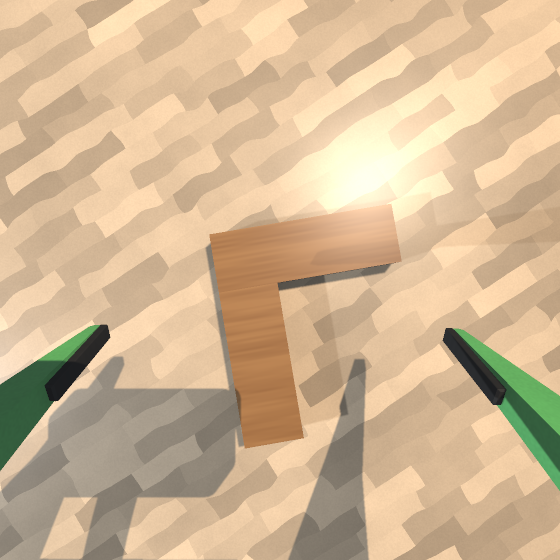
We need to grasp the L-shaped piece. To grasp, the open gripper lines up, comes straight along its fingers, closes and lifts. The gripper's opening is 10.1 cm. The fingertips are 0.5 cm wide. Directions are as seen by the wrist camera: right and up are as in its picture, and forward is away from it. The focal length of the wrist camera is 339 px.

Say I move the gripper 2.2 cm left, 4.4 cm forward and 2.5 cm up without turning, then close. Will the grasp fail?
Yes.

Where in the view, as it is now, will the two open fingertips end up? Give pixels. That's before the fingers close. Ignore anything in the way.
(111, 257) and (344, 259)

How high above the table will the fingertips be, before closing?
1.0 cm

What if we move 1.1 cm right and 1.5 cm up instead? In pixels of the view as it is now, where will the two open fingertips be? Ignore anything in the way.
(145, 281) and (478, 285)

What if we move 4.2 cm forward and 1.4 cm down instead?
(159, 347) and (395, 350)

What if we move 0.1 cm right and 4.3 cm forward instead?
(161, 315) and (396, 317)
